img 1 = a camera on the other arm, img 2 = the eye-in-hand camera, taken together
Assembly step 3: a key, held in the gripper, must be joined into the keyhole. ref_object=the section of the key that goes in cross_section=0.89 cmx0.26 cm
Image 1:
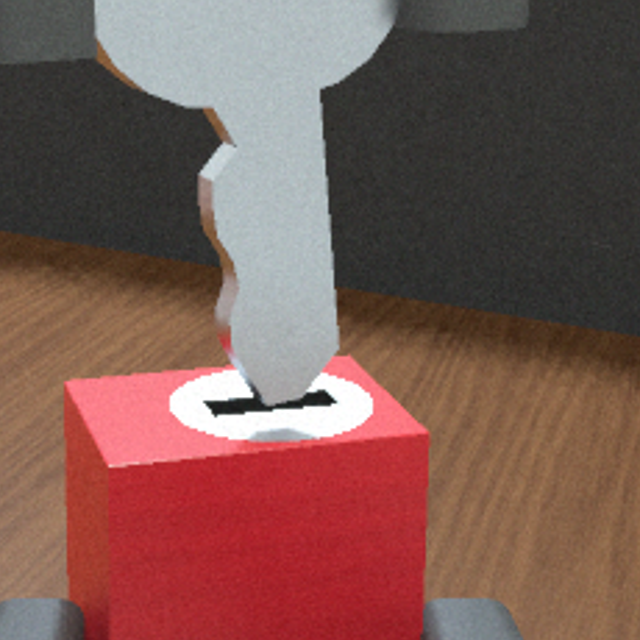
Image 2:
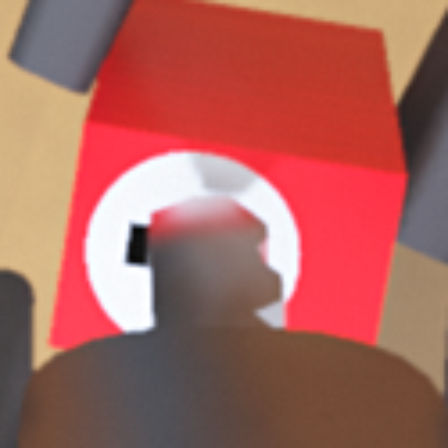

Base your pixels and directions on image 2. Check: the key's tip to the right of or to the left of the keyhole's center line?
right
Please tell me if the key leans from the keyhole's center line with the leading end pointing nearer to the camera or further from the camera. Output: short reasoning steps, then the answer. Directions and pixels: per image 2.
If it were straight, the key would be seen about 20° from end-on
It's seen about 23° from end-on
Its rear end leans 23 - 20 = 3° further from the camera, so its leading end points nearer to the camera
Answer: nearer
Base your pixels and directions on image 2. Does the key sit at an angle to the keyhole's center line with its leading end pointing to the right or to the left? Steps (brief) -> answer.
Leading end at (211, 213)
30 mm back along its center line: (232, 424)
If it were straight, that would be at (191, 400)
The difference has a component of 43.7 px to the right
At about 17.96 px/mm, that's 43.7 / 17.96 = 2.4 mm
Its rear end leans asin(2.4 / 30) = 5° that way, so its leading end points to the left
Answer: left
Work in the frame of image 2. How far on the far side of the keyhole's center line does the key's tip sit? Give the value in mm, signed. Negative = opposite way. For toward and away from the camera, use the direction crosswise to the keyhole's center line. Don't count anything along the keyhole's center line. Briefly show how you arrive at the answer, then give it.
Image 2: leading end at (211, 213), keyhole at (192, 253)
Image 1: leading end at (277, 396), keyhole at (271, 403)
Let g be the gap along the axis, d the offset away from image 2's camera, and s the offset to the right in image 2
s ≈ 1.0 mm
In image 2 it looks -2.9 mm out along the axis: 0.36 g + 0.93 d - 0.01 s = -2.9
In image 1 it looks 0.5 mm out along the axis: 0.93 g + 0.33 d - 0.12 s = 0.5
Solving: g = 2.1 mm, d = -3.9 mm
Answer: -3.9
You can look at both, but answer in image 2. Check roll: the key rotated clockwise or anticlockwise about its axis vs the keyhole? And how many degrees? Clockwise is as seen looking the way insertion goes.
7° anticlockwise
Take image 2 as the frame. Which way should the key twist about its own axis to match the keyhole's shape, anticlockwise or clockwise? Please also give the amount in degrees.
7° clockwise
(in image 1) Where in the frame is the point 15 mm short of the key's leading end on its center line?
(260, 189)
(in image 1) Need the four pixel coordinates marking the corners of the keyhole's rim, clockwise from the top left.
(202, 401), (326, 389), (341, 405), (213, 417)
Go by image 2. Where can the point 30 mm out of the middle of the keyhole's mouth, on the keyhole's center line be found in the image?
(169, 446)
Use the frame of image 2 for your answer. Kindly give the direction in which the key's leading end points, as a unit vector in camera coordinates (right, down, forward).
[-0.04, -0.19, 0.98]
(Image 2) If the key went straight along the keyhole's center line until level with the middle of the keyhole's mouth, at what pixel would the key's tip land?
(212, 203)
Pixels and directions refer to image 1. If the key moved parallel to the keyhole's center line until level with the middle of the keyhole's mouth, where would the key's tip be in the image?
(277, 423)
